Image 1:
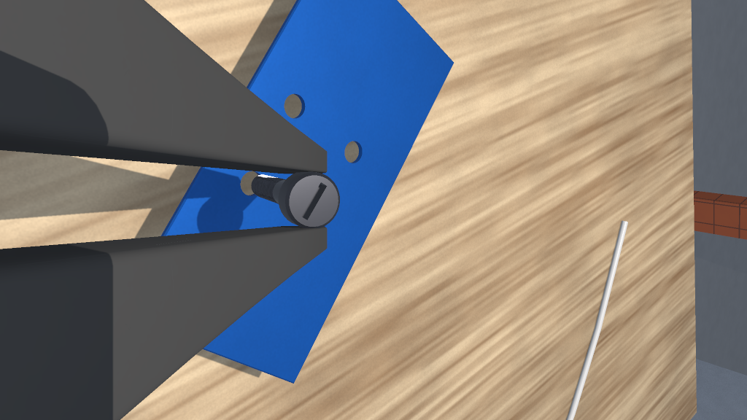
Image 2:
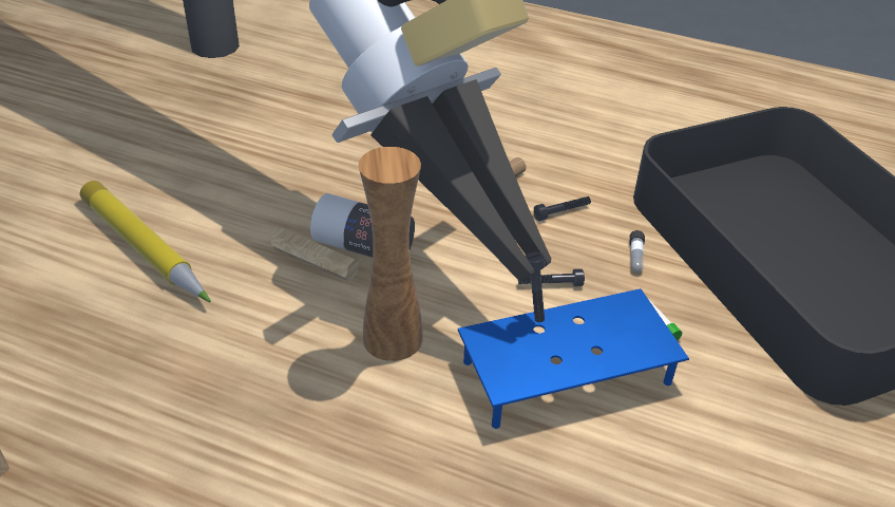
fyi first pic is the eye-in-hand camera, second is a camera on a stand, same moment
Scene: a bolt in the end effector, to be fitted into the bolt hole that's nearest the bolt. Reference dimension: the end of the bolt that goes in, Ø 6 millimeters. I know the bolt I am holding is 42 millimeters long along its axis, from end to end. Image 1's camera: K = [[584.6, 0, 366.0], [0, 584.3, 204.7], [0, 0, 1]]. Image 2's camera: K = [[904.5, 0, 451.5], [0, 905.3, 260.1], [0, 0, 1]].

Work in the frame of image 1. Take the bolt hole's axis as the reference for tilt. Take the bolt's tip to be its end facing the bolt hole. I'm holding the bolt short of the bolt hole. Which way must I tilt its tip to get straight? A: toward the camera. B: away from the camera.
A
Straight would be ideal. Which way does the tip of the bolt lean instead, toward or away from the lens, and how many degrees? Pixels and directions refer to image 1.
Away from the lens, 15°
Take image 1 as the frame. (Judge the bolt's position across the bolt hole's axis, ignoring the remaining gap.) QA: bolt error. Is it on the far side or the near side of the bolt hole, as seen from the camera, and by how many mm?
Near side, 1 mm
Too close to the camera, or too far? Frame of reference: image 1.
Too close.
